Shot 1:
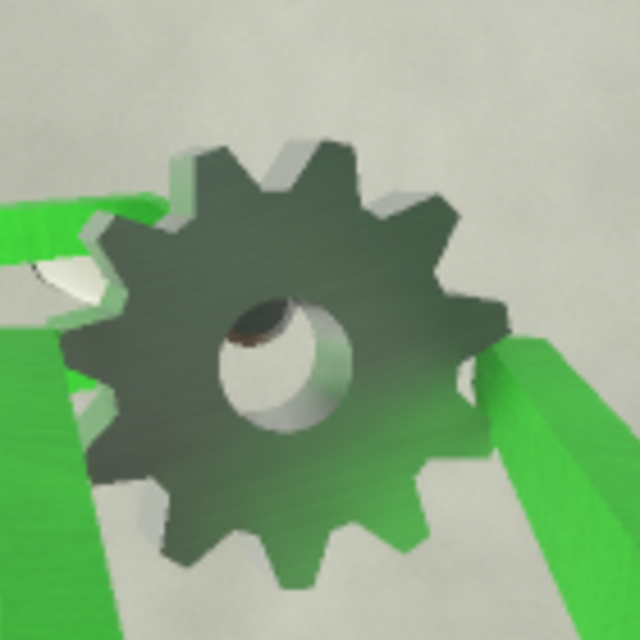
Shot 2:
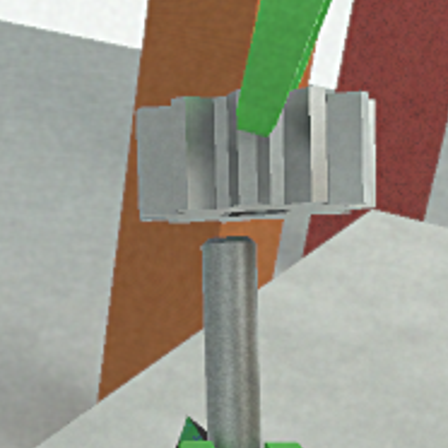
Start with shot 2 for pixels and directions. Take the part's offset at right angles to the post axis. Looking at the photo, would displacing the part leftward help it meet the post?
Yes
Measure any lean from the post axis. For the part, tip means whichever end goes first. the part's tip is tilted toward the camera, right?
no
